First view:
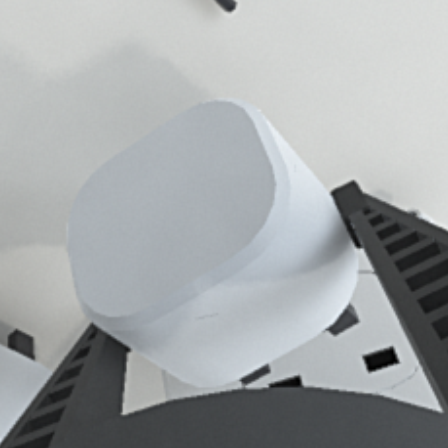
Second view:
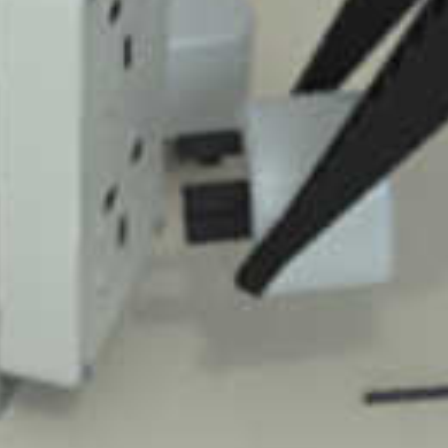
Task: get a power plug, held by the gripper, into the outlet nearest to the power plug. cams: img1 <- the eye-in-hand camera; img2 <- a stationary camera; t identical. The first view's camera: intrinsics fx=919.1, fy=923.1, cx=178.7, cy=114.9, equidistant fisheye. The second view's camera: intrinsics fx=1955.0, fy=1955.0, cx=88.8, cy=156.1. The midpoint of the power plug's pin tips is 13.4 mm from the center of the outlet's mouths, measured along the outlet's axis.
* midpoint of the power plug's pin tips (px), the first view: (287, 313)
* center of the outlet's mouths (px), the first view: (323, 342)
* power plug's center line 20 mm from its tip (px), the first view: (243, 274)
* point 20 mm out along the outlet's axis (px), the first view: (311, 287)
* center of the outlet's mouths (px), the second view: (123, 206)
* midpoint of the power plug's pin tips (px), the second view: (181, 204)
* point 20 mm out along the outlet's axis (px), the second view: (200, 221)
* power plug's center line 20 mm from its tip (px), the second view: (262, 196)
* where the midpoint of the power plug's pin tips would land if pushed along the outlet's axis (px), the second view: (130, 194)
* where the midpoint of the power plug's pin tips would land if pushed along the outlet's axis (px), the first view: (296, 348)
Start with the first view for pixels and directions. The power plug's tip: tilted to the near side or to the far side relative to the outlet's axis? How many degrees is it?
8° to the far side
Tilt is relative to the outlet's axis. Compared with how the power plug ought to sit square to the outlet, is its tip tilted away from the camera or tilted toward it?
Away from the camera
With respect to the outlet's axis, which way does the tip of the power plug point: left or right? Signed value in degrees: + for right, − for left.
19
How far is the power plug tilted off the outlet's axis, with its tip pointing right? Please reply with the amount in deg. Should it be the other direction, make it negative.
19
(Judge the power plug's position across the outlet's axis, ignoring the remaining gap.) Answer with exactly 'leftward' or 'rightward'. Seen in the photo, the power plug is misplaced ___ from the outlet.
leftward
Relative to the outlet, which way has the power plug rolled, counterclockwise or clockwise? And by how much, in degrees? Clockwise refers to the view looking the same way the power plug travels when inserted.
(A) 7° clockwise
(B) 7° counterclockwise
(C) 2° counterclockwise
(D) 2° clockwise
C
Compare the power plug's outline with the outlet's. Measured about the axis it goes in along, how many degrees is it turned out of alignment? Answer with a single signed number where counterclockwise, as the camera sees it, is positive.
+2 degrees
